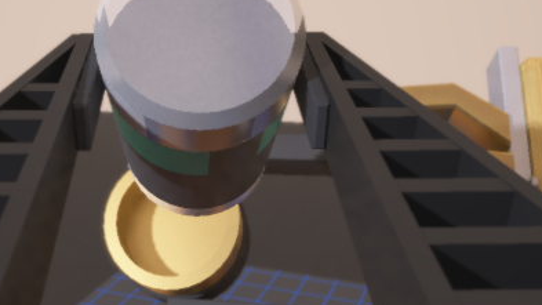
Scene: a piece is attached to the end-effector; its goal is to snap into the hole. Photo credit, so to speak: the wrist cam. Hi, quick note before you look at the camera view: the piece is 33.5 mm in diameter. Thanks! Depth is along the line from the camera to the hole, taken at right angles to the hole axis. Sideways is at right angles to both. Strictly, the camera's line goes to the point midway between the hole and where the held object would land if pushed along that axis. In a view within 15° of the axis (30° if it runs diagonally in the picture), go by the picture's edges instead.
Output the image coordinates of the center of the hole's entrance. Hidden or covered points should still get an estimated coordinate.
(171, 218)

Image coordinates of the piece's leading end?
(196, 149)

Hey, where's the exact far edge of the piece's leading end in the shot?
(168, 99)

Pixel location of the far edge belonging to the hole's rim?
(145, 172)

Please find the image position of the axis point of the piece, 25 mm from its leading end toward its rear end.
(197, 113)

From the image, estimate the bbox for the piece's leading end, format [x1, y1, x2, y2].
[136, 93, 257, 209]

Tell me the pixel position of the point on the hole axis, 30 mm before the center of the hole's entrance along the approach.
(152, 194)

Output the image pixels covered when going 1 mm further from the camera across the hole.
3.1

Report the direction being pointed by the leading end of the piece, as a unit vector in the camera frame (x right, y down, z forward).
[0.00, 0.39, 0.92]

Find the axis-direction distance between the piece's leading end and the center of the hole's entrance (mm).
52

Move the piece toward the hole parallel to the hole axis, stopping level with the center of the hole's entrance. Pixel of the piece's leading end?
(218, 201)

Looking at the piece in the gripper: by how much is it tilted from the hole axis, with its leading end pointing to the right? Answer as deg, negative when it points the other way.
-6

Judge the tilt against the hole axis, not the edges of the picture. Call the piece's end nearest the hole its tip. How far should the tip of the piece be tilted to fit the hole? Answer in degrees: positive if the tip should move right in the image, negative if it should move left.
+6°

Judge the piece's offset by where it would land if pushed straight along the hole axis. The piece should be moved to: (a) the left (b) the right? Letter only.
a

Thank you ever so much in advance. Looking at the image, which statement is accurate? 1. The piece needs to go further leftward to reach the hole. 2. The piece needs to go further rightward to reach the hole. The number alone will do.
1

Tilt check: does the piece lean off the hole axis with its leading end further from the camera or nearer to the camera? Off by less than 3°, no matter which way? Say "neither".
Further
